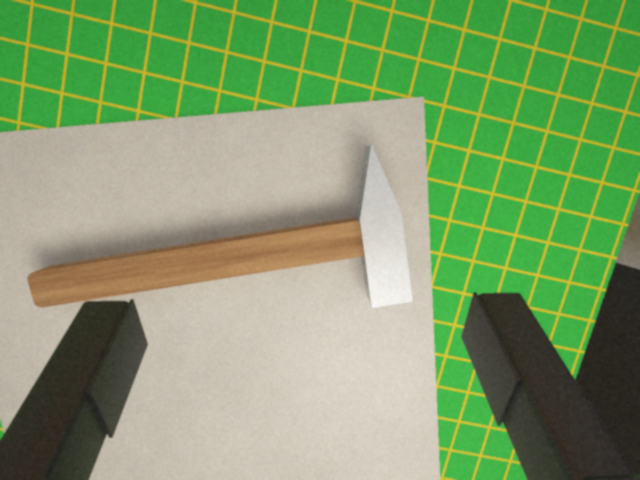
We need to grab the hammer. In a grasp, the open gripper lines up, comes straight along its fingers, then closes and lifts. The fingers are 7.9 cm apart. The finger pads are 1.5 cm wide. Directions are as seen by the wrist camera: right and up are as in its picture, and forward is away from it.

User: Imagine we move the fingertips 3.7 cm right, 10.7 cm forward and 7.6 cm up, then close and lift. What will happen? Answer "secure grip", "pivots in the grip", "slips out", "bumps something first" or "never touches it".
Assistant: never touches it

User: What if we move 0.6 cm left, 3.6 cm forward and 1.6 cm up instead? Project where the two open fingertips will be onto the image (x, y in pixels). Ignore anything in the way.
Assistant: (170, 250) and (411, 246)

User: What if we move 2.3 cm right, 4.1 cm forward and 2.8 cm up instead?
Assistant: (261, 215) and (492, 212)
